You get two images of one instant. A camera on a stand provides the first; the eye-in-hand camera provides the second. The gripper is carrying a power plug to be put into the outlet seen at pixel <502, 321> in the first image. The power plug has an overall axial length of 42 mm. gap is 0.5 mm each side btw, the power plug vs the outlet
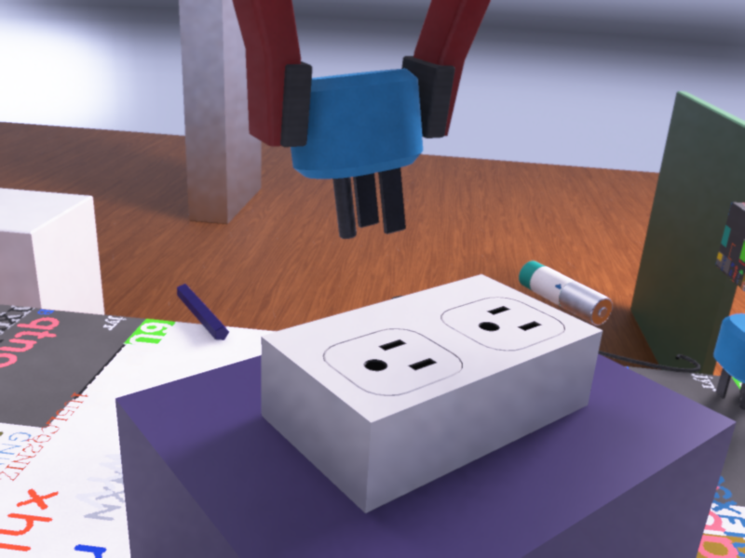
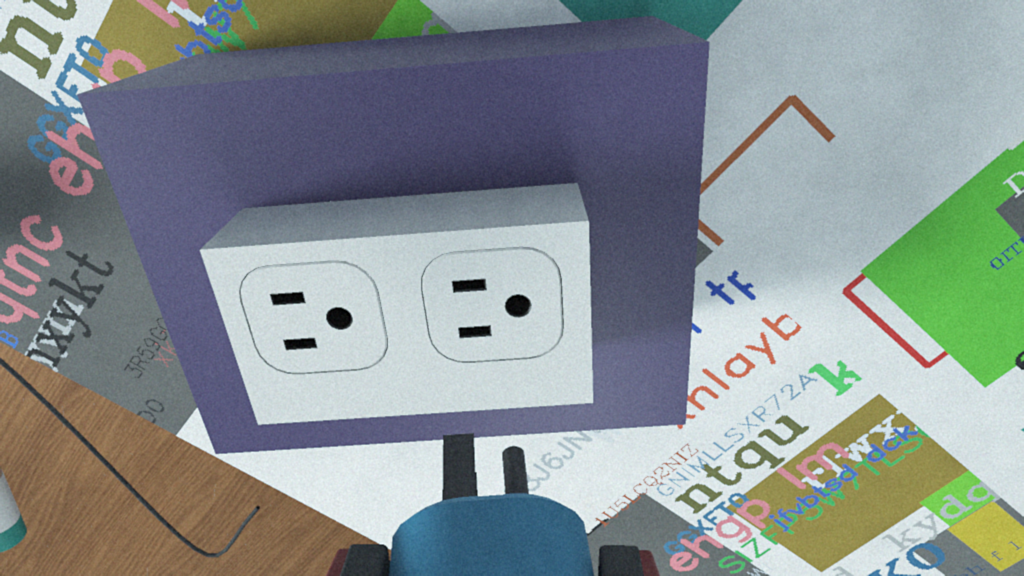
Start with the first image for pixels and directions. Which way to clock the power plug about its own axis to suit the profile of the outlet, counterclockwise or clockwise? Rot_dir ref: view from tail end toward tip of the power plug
Counterclockwise
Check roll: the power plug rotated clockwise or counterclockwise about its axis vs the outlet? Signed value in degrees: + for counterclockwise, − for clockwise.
-3
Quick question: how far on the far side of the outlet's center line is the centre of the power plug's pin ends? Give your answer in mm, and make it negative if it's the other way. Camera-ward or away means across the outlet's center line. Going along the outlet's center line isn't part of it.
-15.6
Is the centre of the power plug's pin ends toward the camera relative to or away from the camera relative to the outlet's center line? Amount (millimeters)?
Toward, 15.6 mm
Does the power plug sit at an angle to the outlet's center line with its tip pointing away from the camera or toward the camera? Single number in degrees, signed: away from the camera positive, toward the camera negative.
-5
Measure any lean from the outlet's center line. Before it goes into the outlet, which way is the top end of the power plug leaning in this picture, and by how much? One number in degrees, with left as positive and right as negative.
9°
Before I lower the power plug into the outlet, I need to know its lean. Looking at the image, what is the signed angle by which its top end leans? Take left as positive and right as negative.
9°
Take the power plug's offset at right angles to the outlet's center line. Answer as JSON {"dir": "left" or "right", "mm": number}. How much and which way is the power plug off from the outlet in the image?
{"dir": "left", "mm": 41.2}
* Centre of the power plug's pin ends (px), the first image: (366, 232)
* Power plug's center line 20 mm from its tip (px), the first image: (358, 159)
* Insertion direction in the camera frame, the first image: [-0.05, 0.92, 0.39]
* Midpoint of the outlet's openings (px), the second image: (315, 320)
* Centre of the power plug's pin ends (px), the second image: (485, 453)
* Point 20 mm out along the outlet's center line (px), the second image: (290, 368)
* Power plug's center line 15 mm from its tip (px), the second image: (488, 516)
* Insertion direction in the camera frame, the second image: [0.00, -0.47, 0.88]
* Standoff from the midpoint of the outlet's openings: 30.1 mm
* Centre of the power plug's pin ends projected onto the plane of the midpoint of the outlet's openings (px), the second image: (488, 370)
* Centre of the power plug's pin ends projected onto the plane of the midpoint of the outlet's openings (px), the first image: (361, 330)
